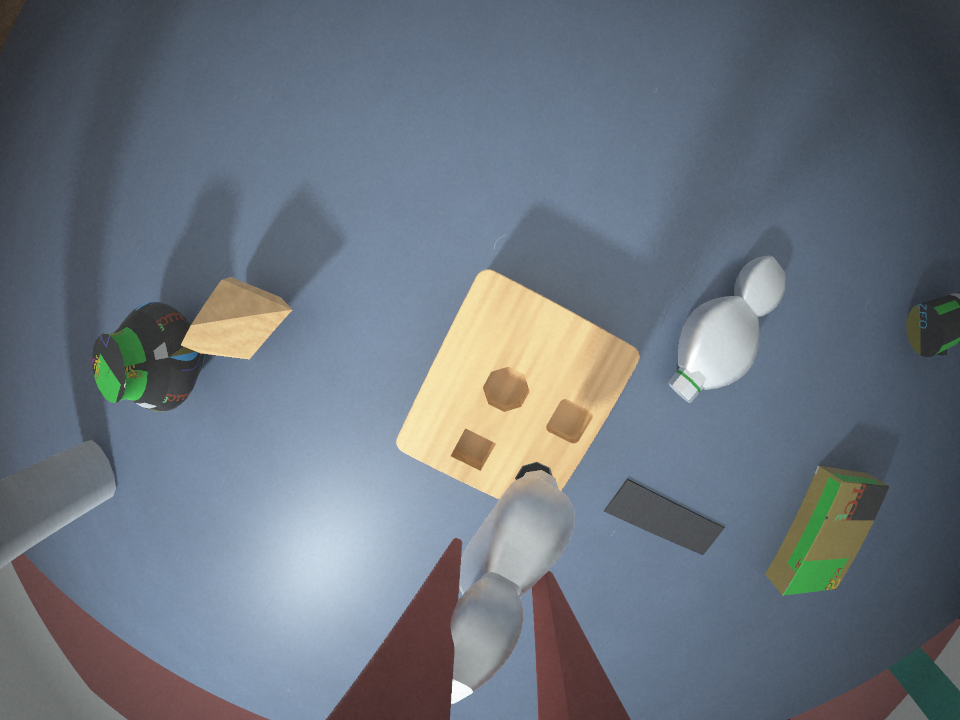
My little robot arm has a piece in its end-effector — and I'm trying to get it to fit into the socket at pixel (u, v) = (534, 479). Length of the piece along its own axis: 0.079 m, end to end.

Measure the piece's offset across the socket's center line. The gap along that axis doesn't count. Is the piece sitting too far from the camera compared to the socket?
No

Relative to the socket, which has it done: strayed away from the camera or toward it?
toward

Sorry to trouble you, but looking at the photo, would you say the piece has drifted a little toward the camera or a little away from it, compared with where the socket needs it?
toward

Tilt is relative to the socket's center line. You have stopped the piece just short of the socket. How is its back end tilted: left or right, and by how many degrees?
Left, 17°

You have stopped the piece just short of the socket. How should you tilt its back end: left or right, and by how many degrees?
Right, 17°

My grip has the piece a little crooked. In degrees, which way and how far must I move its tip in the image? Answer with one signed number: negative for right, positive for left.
17°

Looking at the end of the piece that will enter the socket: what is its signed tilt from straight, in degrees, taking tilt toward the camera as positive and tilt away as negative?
3°

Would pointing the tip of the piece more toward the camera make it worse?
Yes

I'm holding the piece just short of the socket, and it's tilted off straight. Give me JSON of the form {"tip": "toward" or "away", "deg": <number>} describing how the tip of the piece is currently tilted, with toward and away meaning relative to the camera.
{"tip": "toward", "deg": 3}
